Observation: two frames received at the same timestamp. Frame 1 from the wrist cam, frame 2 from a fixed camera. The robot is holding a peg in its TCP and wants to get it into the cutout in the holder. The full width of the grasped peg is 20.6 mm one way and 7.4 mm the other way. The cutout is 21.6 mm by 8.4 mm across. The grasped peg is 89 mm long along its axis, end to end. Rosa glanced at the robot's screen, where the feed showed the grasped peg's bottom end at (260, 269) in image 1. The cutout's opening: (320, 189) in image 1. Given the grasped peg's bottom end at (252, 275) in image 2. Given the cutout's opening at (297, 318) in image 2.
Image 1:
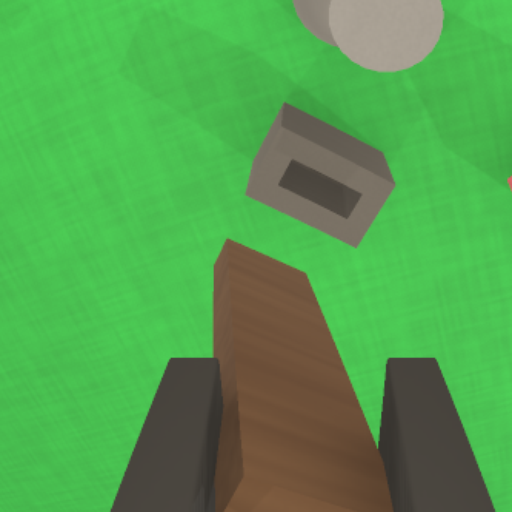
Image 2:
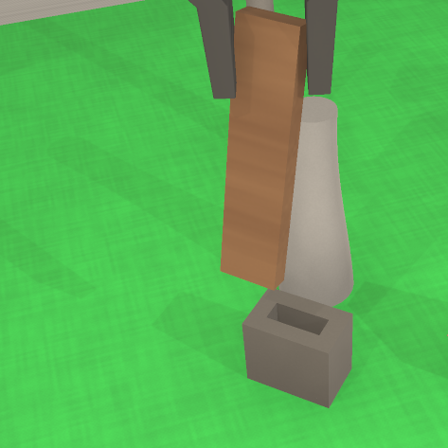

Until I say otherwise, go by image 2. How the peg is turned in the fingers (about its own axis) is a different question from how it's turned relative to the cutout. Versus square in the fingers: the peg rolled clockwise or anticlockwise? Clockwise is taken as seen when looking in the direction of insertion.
clockwise
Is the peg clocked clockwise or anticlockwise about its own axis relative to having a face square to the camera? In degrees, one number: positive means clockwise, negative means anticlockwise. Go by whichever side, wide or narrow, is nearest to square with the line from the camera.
+26
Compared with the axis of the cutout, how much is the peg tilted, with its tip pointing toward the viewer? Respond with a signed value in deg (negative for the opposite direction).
+9
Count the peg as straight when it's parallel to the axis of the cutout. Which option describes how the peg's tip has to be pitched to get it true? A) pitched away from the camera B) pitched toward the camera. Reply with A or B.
A
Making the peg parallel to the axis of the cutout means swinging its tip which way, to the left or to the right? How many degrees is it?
right, 8°
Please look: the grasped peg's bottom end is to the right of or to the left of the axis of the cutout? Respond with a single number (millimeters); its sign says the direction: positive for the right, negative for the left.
-15
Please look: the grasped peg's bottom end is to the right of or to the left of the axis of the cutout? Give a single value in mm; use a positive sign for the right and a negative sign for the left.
-15
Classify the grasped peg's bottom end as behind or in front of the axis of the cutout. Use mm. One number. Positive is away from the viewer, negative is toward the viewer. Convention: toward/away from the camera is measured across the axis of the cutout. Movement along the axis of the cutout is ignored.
-8
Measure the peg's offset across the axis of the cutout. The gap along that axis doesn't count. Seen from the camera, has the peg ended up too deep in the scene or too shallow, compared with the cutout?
Too shallow
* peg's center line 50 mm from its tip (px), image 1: (280, 367)
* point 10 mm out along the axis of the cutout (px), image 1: (321, 202)
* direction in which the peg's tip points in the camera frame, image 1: [-0.13, -0.42, 0.90]
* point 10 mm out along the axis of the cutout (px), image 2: (296, 299)
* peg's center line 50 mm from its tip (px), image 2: (263, 140)
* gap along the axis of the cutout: 30 mm
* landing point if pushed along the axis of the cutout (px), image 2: (257, 337)
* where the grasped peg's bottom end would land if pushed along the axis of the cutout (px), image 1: (266, 218)
